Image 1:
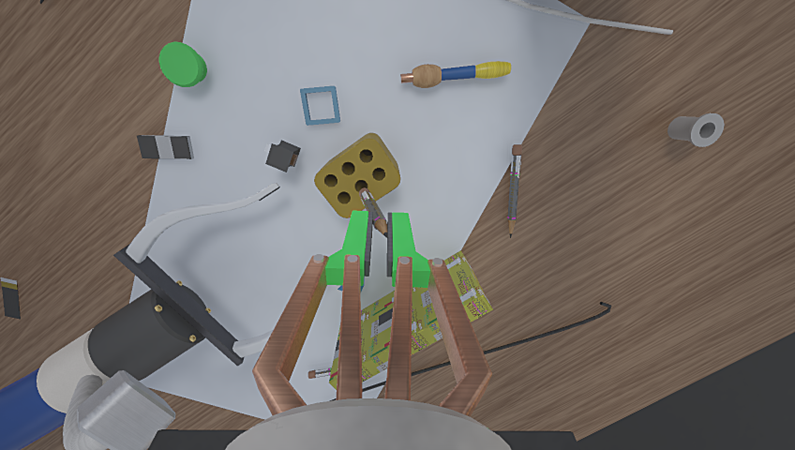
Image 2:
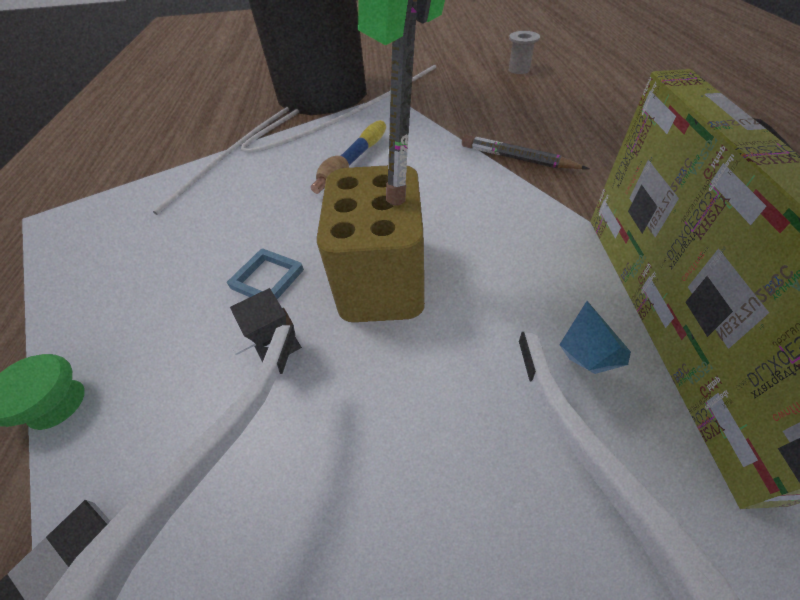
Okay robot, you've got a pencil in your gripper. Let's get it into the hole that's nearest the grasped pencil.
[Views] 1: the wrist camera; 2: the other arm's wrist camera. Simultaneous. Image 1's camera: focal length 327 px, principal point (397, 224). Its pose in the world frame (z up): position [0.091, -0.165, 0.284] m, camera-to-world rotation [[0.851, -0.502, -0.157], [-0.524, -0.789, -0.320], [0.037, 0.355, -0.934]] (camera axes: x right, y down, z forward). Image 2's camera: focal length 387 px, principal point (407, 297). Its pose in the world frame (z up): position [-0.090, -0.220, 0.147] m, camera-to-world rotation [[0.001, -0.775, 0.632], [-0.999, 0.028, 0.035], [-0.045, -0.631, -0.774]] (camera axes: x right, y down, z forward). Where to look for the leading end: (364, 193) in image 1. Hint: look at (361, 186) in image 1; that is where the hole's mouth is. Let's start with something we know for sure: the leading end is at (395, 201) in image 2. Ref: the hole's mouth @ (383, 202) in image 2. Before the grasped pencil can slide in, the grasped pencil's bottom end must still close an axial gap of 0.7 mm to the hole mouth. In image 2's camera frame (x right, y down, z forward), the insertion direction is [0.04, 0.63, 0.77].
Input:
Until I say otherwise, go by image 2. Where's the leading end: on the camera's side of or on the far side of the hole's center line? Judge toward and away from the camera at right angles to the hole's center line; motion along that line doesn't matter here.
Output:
camera's side
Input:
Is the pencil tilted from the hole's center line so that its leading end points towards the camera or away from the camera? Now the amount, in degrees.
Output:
9 degrees towards
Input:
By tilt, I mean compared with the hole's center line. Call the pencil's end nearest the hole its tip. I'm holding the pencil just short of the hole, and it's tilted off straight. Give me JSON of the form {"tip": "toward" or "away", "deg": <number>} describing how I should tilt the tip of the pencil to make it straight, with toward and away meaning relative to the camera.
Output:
{"tip": "away", "deg": 9}
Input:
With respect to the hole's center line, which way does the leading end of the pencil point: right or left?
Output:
left
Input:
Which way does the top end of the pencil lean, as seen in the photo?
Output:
Right
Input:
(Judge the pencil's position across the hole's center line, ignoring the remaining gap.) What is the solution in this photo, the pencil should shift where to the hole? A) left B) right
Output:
A
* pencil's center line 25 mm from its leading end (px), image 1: (369, 202)
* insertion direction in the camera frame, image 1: [-0.04, -0.35, 0.93]
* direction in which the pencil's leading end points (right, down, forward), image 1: [-0.23, -0.35, 0.91]
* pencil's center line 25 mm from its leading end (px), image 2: (398, 141)
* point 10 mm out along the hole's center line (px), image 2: (380, 182)
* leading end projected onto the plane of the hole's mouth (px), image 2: (395, 203)
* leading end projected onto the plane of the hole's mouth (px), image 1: (364, 192)
